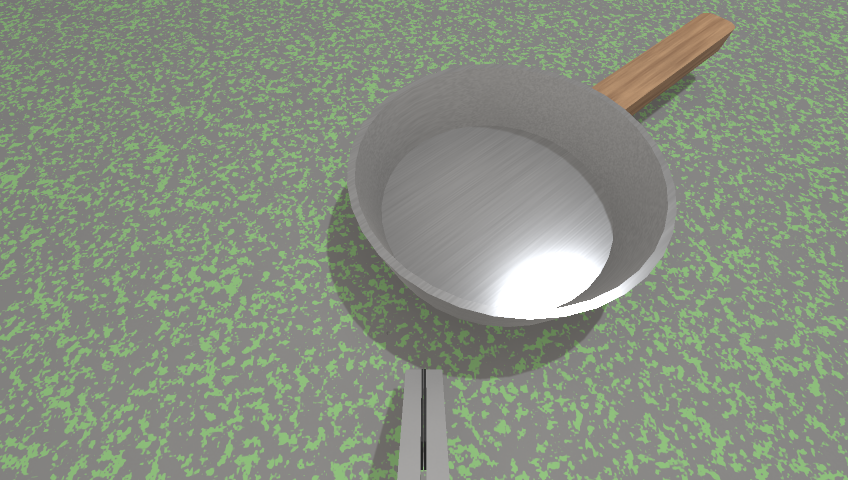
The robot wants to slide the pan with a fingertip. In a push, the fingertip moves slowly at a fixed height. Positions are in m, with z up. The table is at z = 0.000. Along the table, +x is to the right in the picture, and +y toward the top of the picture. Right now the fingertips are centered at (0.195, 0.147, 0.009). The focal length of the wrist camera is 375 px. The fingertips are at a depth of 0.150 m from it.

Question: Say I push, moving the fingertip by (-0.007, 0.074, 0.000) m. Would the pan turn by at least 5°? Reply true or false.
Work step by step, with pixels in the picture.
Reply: The push goes from (423, 381) to (409, 225).
In the picture, it goes mostly up.
The center of mass is at (512, 186). Projected to the push's height, it's at (510, 190).
The push's line passes left of the center of mass.
Pushing up, left of the center of mass, turns it clockwise.
Answer: true
